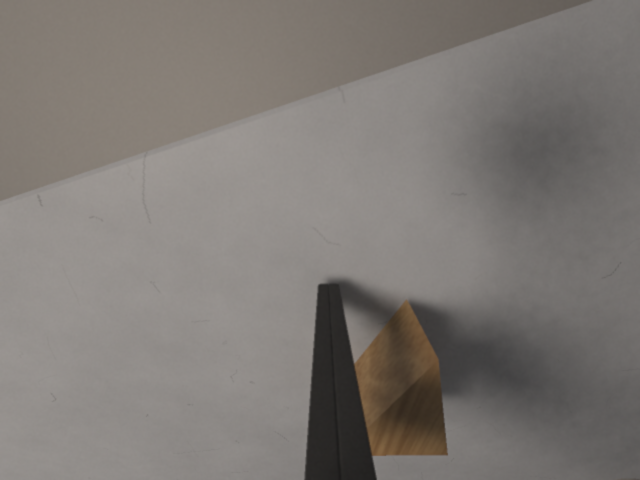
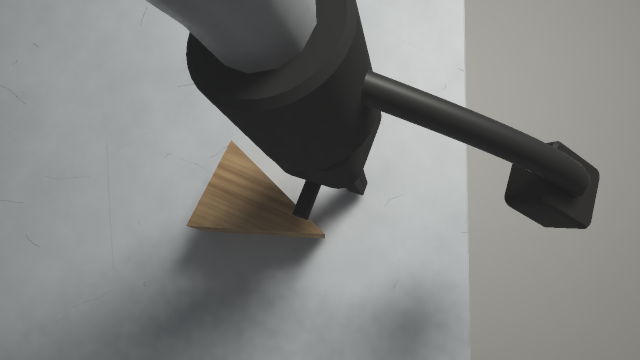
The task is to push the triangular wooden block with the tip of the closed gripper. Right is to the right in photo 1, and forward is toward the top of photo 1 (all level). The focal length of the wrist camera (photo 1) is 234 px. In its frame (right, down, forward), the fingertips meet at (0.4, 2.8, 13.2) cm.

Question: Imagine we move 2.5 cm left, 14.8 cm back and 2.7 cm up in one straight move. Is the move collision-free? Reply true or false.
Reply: true

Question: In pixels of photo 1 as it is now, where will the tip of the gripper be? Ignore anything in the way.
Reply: (293, 469)

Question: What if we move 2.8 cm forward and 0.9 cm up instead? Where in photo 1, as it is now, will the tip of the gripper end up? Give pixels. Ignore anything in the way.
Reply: (329, 254)
